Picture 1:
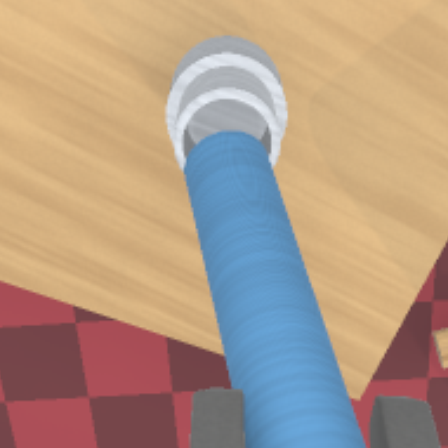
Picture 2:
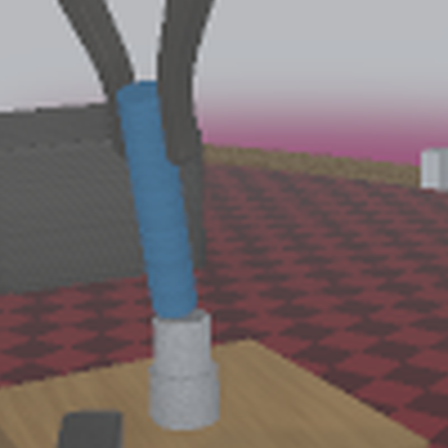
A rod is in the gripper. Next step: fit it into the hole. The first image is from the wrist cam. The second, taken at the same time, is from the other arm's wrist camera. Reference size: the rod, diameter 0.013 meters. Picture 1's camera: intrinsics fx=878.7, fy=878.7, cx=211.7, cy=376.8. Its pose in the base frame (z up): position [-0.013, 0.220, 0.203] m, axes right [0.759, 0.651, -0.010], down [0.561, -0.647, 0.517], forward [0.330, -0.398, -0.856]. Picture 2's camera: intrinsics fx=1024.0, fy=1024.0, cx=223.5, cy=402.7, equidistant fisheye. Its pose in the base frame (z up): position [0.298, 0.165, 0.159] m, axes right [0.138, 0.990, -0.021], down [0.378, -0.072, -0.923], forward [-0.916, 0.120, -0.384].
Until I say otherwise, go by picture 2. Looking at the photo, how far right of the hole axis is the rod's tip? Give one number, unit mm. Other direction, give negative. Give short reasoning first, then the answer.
Tip at x=175, y=304, hole at x=181, y=316
Gap along the axis ≈ 4.1 mm
Pushed straight in, it lands at x=175, y=318
Its miss has a component of 6.0 px left
Scale that way ≈ 3.43 px/mm
Offset = 6.0 / 3.43 = 1.7 mm
Answer: -1.7

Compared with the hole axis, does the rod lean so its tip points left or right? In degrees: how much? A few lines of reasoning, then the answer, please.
Tip at x=175, y=304
50 mm back along its center line: x=151, y=152
If it were straight, that would be at x=169, y=132
The difference has a component of 17.6 px left
At about 3.72 px/mm, that's 17.6 / 3.72 = 4.7 mm
Its tail end leans asin(4.7 / 50) = 5° that way, so its tip points right
Answer: Right, 5°

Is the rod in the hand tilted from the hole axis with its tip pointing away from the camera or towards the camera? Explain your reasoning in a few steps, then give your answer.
If it were straight, the rod would be seen about 73° from end-on
It's seen about 54° from end-on
Its tail end leans 73 - 54 = 19° towards the camera, so its tip points away from the camera
Answer: Away

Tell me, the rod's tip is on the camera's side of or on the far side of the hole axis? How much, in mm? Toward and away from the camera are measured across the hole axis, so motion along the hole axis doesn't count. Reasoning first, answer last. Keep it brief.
Picture 2: tip at x=175, y=304, hole at x=181, y=316
Picture 1: tip at x=226, y=167, hole at x=227, y=144
Let g be the gap along the axis, d the offset away from picture 2's camera, and s the offset to the right in picture 2
s ≈ -1.8 mm
In picture 2 it looks 3.4 mm out along the axis: 0.95 g + 0.3 d = 3.4
In picture 1 it looks 3.5 mm out along the axis: 0.28 g - 0.7 d - 0.66 s = 3.5
Solving: g = 4.1 mm, d = -1.7 mm
Answer: Camera's side, 1.7 mm

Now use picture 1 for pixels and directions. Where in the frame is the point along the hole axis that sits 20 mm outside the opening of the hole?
x=227, y=187

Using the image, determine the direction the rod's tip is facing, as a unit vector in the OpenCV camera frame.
[-0.15, -0.74, 0.65]

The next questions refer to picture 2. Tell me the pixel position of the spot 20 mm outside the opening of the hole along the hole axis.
x=179, y=249

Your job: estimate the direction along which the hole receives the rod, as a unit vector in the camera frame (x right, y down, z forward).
[0.02, 0.92, 0.38]

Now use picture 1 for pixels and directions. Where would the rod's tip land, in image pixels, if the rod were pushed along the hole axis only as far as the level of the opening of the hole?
x=226, y=159
